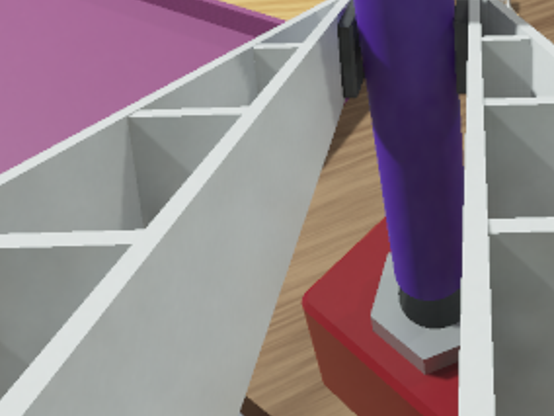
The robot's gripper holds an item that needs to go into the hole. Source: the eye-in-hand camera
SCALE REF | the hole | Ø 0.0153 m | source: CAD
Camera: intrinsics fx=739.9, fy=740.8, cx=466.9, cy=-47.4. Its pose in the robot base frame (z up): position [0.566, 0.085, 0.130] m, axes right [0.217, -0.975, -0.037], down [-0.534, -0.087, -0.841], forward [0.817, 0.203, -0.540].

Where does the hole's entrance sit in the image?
[437, 290]

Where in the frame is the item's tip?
[431, 265]

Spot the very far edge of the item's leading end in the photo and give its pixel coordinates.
[428, 233]

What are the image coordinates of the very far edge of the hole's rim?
[434, 256]

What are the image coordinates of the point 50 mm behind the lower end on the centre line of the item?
[411, 66]

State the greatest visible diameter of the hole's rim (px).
79 px

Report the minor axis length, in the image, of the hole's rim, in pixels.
72 px

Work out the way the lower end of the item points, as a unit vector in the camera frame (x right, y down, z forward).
[0.04, 0.84, 0.54]

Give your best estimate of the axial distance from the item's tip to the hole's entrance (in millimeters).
6.5 mm

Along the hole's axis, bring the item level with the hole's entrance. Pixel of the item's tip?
[433, 285]

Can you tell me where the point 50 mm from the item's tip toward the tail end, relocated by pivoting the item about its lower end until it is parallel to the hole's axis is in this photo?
[411, 66]

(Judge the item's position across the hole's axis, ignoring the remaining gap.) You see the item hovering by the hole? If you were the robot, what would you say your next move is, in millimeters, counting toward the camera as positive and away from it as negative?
+1.2 mm

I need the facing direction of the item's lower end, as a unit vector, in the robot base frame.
[0.00, 0.00, -1.00]

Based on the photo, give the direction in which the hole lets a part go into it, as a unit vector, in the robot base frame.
[0.00, 0.00, -1.00]
